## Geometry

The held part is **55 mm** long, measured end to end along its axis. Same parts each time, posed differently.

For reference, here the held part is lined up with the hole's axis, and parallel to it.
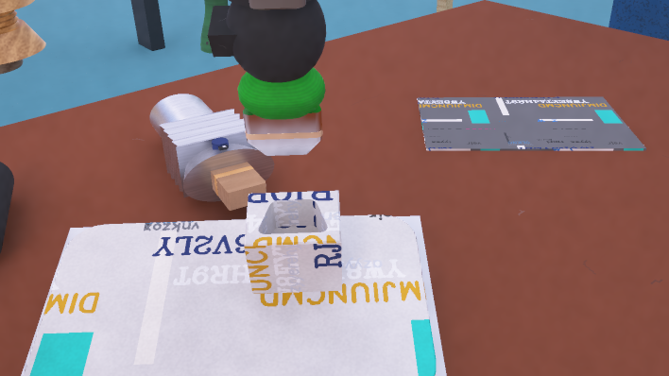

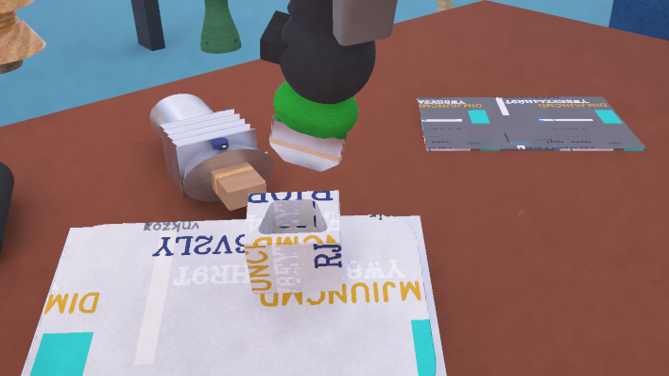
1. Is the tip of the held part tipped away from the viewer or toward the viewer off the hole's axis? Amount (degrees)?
Away, 4°

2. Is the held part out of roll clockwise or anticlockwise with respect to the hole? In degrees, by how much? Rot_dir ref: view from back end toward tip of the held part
Clockwise, 15°

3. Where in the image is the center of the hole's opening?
(293, 216)

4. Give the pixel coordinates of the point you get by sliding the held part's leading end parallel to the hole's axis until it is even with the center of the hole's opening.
(309, 215)

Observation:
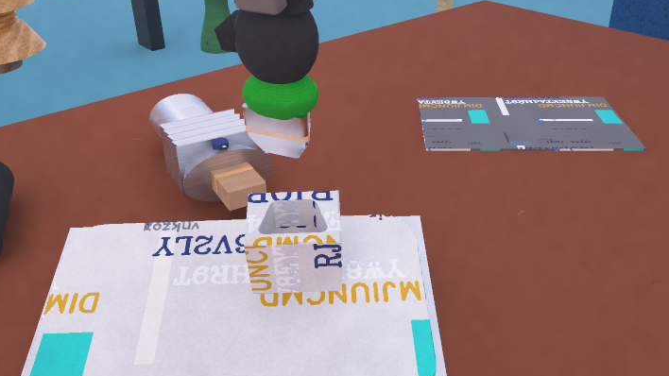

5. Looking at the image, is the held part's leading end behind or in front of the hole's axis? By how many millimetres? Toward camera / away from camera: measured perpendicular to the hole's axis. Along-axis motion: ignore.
Behind, 11 mm

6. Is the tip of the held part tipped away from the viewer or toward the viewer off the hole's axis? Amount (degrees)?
Toward, 6°

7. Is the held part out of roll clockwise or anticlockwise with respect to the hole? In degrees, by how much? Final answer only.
Clockwise, 22°

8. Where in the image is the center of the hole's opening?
(293, 216)

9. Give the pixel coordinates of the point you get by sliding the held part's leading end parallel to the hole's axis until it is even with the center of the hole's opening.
(288, 184)

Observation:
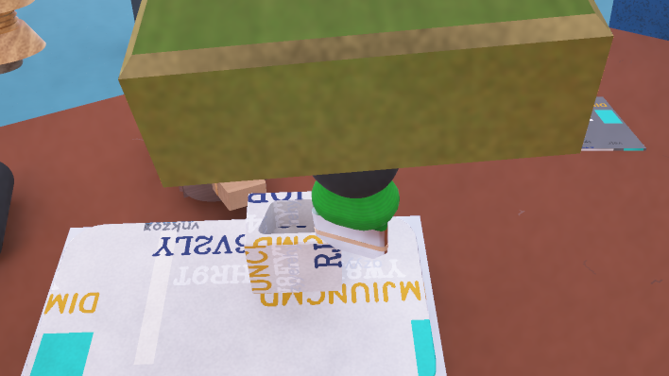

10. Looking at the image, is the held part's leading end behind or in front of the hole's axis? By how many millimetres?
In front, 17 mm

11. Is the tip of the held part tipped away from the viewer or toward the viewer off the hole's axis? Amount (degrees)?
Away, 2°

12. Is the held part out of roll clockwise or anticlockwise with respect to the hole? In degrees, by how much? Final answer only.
Clockwise, 24°

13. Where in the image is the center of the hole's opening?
(293, 216)

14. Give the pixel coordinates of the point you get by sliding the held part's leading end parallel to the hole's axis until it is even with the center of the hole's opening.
(358, 270)

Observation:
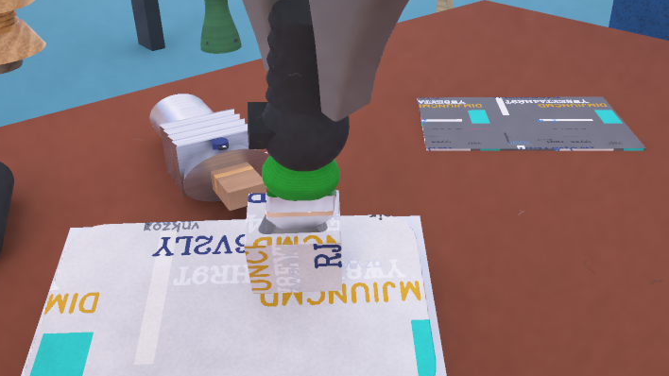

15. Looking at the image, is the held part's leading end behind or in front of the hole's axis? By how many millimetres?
In front, 2 mm

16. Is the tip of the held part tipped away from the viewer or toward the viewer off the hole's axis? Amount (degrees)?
0°

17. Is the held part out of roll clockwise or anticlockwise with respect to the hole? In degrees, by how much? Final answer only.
Anticlockwise, 6°

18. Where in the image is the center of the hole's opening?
(293, 216)

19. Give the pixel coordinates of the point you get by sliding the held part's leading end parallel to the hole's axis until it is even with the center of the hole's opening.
(296, 221)

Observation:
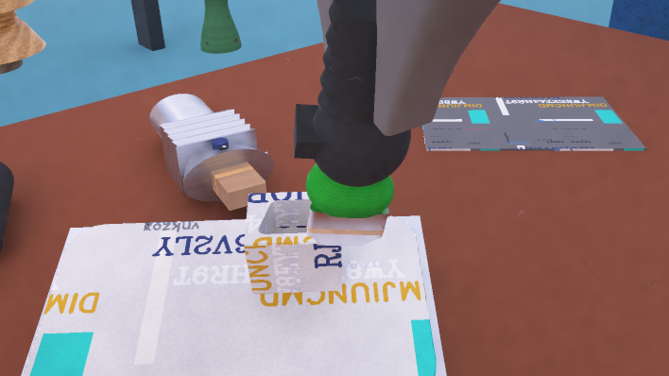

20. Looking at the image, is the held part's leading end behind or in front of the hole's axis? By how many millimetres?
In front, 15 mm

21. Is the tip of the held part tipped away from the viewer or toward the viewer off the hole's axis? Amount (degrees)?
Away, 2°

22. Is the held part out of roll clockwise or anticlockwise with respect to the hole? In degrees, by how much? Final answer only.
Anticlockwise, 1°

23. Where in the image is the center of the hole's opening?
(293, 216)

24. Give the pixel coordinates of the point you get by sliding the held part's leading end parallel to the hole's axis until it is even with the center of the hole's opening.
(340, 265)

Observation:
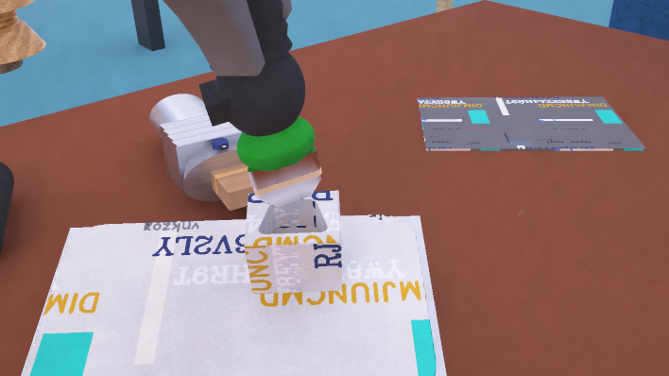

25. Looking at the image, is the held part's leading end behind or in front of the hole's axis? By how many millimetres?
0 mm

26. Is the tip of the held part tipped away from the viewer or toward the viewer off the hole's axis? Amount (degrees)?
Toward, 8°

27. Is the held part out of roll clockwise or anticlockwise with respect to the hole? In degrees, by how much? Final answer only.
Anticlockwise, 16°

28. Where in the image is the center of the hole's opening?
(293, 216)

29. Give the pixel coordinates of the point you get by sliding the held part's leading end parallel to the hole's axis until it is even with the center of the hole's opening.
(292, 215)

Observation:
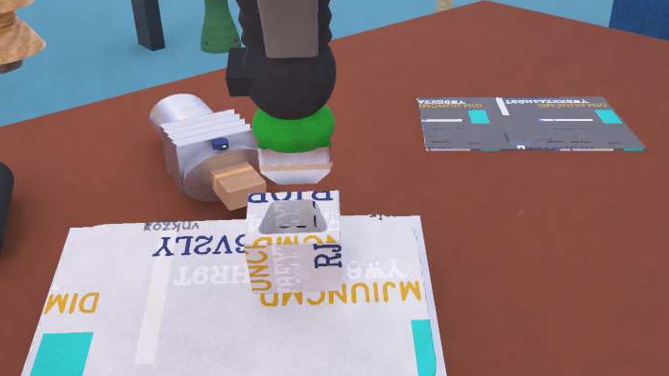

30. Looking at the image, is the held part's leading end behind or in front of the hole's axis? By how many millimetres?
Behind, 1 mm

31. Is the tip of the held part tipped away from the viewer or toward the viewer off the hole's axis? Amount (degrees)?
Away, 1°

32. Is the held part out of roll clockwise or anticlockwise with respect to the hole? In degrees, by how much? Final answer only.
0°

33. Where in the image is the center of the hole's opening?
(293, 216)

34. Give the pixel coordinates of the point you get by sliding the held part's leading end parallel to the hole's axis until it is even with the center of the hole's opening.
(300, 213)
